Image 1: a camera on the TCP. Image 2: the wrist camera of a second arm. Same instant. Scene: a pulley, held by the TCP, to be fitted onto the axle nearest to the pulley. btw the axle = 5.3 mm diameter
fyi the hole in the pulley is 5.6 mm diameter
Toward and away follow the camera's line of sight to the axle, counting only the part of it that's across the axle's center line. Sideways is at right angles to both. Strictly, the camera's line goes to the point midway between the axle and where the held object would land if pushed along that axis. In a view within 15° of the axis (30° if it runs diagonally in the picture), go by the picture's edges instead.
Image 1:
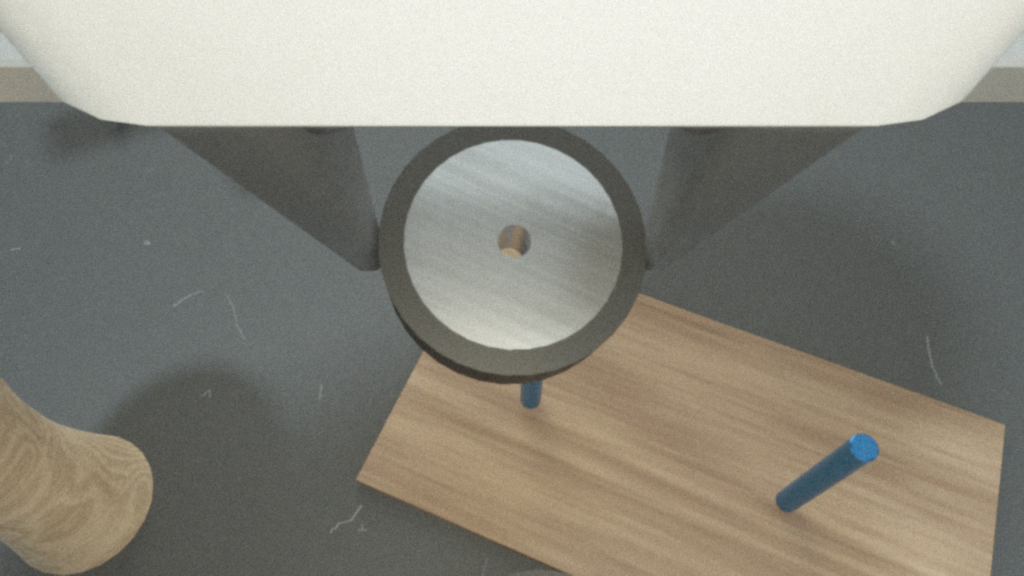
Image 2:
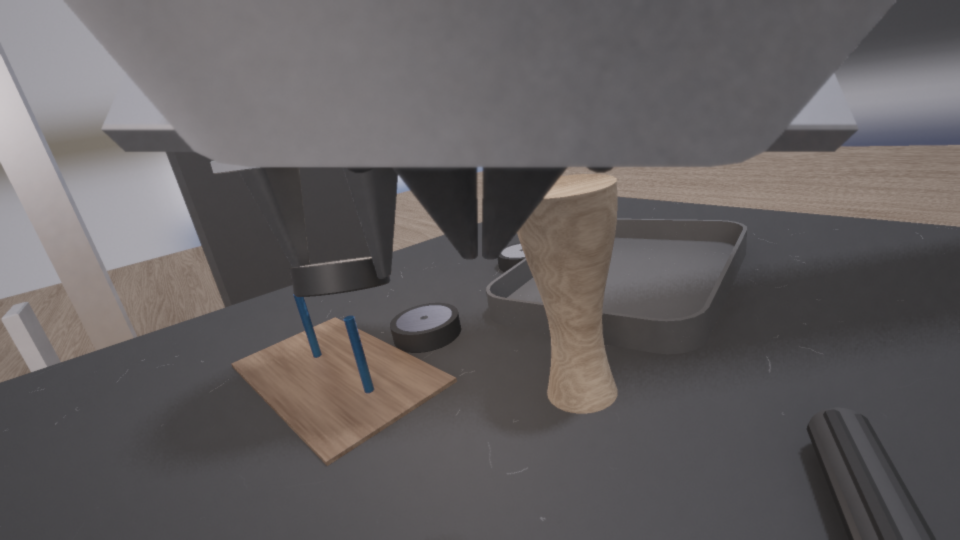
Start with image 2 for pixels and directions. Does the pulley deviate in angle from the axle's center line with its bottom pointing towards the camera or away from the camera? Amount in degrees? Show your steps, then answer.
If it were straight, the pulley would be seen about 71° from end-on
It's seen about 85° from end-on
Its rear end leans 85 - 71 = 14° away from the camera, so its bottom points towards the camera
Final answer: Towards, 14°
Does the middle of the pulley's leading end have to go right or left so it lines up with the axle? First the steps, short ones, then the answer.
Bottom at (343, 288), axle at (348, 317)
Gap along the axis ≈ 17.2 mm
Pushed straight on, it lands at (352, 321)
Its miss has a component of 2.9 px right
Scale that way ≈ 2.13 px/mm
Offset = 2.9 / 2.13 = 1.4 mm
Final answer: Left
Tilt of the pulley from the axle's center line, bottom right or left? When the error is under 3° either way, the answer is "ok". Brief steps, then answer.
Bottom at (343, 288)
10 mm back along its center line: (340, 267)
If it were straight, that would be at (338, 269)
The difference has a component of 2.7 px right
At about 2.23 px/mm, that's 2.7 / 2.23 = 1.2 mm
Its rear end leans asin(1.2 / 10) = 7° that way, so its bottom points left
Final answer: Left
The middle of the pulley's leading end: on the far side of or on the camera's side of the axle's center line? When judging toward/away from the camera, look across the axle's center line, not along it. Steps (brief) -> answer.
Image 2: bottom at (343, 288), axle at (348, 317)
Image 1: bottom at (508, 263), axle at (535, 322)
Let g be the gap along the axis, d the offset away from image 2's camera, and s the offset to the right in image 2
s ≈ 1.4 mm
In image 2 it looks 13.6 mm out along the axis: 0.93 g + 0.38 d = 13.6
In image 1 it looks 10.4 mm out along the axis: 0.44 g - 0.59 d - 0.68 s = 10.4
Solving: g = 17.2 mm, d = -6.4 mm
Final answer: Camera's side
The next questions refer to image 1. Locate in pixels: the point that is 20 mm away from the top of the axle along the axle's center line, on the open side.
(538, 271)
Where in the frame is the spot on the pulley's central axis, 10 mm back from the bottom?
(512, 246)
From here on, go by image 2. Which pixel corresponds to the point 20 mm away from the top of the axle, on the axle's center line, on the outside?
(338, 280)
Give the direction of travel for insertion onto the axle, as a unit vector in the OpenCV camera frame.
[0.16, 0.93, 0.34]
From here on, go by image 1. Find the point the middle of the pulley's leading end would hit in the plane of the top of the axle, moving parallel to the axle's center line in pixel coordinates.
(508, 307)
